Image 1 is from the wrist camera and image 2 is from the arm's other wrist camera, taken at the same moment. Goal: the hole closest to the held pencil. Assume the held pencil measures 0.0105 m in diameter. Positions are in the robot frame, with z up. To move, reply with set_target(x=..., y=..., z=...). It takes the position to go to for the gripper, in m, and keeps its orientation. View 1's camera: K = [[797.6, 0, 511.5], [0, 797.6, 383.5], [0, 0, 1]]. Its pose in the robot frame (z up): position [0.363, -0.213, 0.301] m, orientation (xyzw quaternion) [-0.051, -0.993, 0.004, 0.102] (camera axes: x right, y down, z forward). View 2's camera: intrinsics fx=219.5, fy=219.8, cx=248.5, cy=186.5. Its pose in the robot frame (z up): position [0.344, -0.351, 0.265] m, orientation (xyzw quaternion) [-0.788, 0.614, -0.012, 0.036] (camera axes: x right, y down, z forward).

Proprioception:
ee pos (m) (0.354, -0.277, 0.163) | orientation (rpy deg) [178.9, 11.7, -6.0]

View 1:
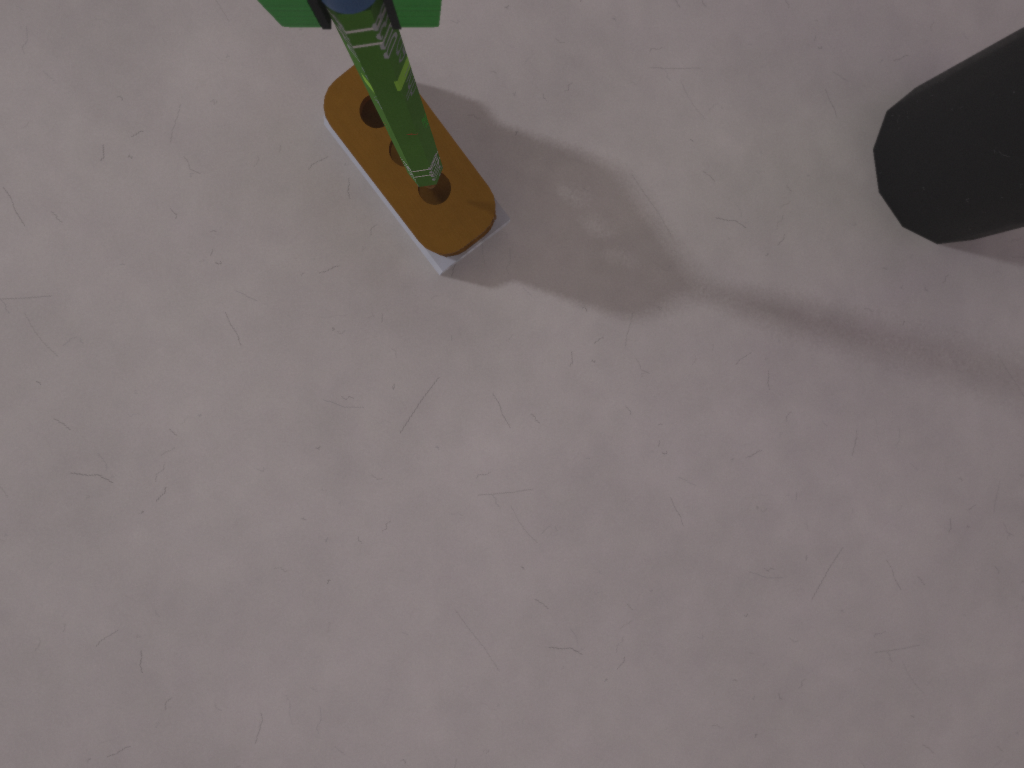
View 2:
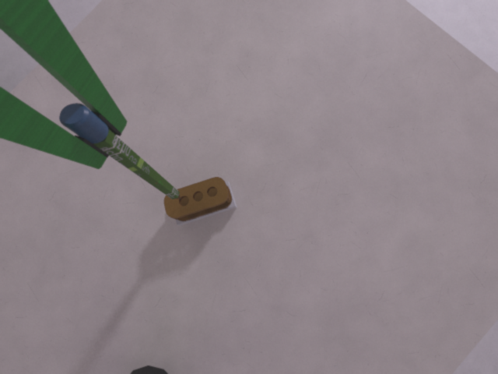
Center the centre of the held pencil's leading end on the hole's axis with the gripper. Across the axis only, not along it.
set_target(x=0.354, y=-0.278, z=0.163)
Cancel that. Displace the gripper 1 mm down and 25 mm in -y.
set_target(x=0.354, y=-0.302, z=0.162)
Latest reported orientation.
[178.9, 11.7, -6.0]
